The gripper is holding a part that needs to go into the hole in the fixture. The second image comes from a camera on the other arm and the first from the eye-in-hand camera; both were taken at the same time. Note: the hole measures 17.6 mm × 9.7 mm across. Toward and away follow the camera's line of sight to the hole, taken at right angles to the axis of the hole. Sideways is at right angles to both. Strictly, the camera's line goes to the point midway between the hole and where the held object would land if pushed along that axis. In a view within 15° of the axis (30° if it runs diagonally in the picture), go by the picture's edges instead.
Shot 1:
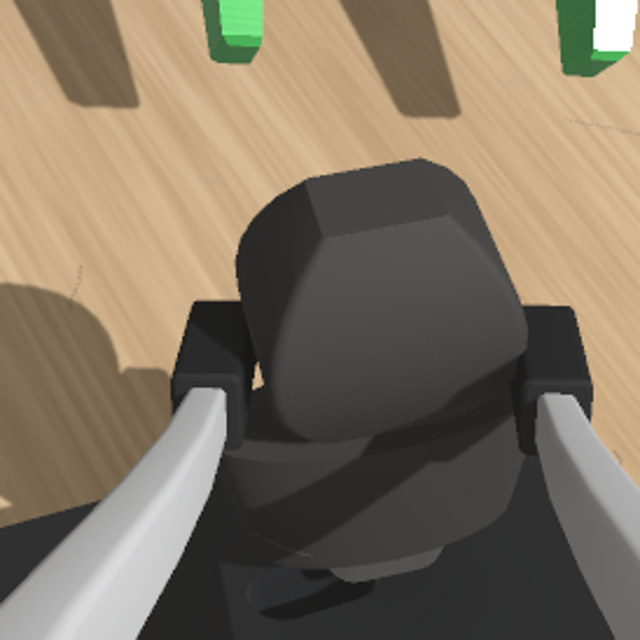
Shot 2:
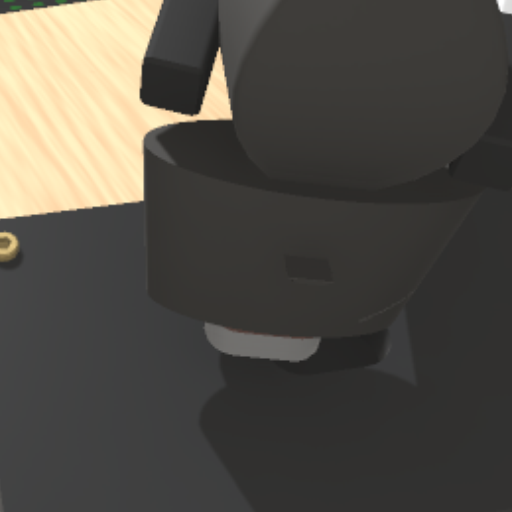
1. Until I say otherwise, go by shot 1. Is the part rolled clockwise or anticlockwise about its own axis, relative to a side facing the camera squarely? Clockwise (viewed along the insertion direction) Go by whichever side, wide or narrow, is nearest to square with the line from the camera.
anticlockwise
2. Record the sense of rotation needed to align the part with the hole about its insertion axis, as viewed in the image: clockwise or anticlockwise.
anticlockwise
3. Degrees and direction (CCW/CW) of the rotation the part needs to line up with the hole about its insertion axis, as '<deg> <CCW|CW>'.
12 CCW
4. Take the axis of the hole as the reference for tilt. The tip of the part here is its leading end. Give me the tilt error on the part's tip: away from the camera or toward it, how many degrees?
Away from the camera, 13°
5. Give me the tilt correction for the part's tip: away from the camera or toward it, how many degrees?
Toward the camera, 13°
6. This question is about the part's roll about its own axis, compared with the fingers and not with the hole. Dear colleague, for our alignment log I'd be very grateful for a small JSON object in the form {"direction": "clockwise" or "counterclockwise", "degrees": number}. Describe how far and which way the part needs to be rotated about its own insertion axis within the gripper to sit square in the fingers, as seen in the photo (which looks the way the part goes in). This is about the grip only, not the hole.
{"direction": "clockwise", "degrees": 15}
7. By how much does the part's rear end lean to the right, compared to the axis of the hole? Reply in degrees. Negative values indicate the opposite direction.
-3
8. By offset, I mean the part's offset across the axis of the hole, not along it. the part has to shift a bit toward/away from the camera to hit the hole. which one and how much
toward, 4 mm
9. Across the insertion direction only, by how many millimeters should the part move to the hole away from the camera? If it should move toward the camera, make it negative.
-4 mm
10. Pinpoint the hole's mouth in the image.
(313, 583)
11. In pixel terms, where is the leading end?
(384, 552)
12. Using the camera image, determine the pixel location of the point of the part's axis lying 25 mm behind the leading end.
(381, 427)
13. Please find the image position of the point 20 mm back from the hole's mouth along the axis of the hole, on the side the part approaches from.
(314, 460)
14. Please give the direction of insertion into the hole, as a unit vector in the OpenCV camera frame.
[-0.02, 0.85, 0.53]
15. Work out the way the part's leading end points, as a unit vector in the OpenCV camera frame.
[0.02, 0.71, 0.71]
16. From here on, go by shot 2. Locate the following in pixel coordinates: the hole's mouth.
(327, 339)
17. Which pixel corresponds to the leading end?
(259, 338)
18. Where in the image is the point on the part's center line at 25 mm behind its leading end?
(306, 192)
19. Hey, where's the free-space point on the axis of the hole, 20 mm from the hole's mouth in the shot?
(359, 250)
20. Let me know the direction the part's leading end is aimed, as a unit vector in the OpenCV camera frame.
[-0.13, 0.80, 0.59]
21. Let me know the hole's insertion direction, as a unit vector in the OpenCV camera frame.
[-0.03, 0.67, 0.75]
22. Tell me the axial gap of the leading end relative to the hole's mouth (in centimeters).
0.2
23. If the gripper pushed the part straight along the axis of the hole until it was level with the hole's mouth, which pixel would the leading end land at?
(257, 346)
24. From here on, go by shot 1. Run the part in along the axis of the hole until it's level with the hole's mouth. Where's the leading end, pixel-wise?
(383, 564)
